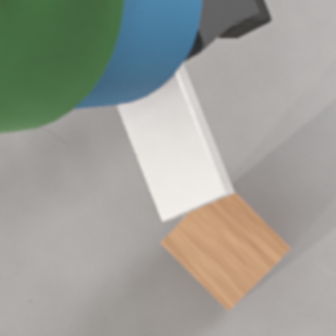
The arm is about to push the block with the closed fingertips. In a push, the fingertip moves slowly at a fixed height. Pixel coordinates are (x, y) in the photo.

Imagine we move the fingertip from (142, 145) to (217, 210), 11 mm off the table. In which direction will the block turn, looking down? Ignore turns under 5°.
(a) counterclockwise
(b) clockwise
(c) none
b
